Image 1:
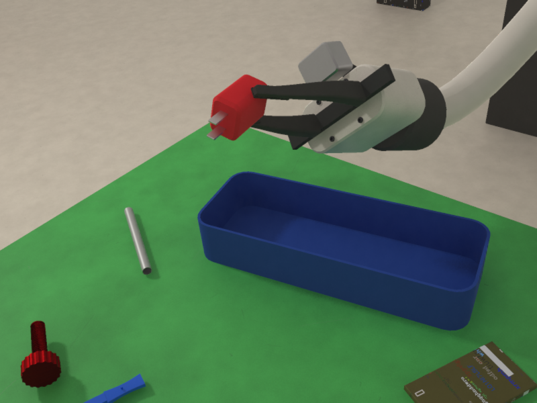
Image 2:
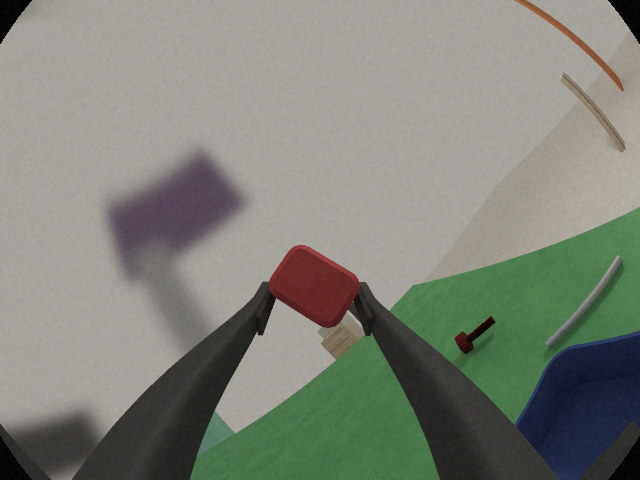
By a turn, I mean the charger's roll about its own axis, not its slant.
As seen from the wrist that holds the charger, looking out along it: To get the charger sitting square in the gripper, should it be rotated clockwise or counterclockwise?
counterclockwise

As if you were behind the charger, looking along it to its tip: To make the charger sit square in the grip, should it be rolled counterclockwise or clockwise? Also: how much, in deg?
counterclockwise, 32°
